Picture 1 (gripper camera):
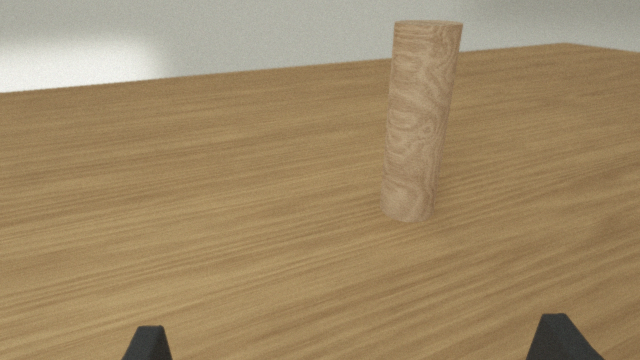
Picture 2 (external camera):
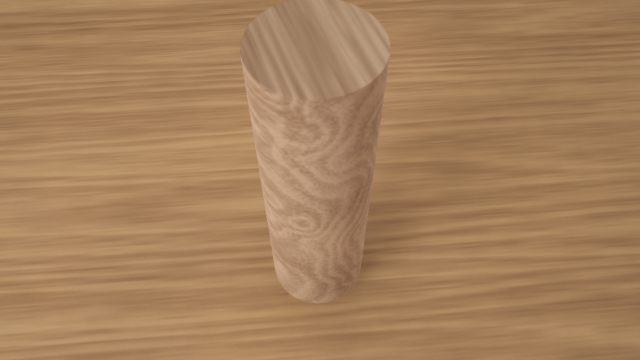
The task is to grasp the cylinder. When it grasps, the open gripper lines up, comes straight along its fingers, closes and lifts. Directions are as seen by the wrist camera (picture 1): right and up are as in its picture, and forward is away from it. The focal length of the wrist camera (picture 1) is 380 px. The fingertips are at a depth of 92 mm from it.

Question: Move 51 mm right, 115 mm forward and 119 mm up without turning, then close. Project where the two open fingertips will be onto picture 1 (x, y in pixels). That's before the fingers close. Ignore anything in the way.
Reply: (348, 35) and (506, 34)

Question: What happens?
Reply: It's held firmly, and lifts cleanly.
